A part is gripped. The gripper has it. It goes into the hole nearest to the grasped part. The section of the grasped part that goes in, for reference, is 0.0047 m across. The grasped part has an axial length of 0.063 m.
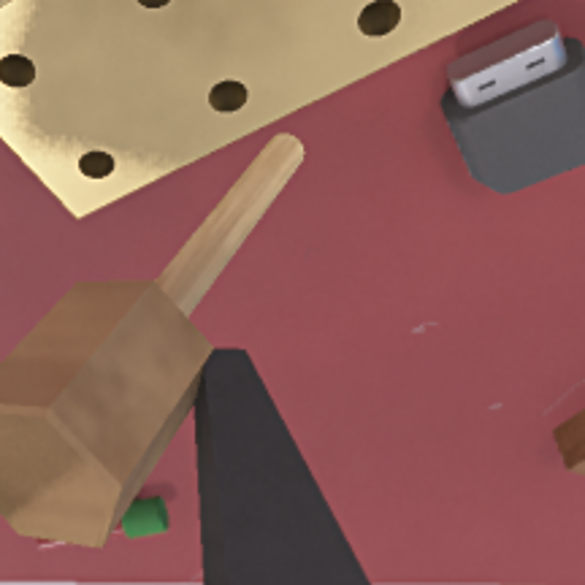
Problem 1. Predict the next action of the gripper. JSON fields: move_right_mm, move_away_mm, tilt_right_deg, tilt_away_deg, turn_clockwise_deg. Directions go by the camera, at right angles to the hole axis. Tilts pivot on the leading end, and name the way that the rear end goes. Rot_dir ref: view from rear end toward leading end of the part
{"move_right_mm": -6.3, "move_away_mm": 1.2, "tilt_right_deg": 23, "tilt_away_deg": 20, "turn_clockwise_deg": 0}
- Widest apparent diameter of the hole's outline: 40 px
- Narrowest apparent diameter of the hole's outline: 32 px
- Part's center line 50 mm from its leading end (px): (107, 380)
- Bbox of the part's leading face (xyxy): [272, 136, 301, 163]
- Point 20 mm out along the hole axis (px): (243, 194)
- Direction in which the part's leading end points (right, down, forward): [0.46, -0.53, 0.71]
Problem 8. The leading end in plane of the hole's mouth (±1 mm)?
No
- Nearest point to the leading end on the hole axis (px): (238, 166)
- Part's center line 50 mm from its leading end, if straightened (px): (361, 503)
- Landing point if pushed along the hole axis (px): (272, 79)
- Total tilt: 30°
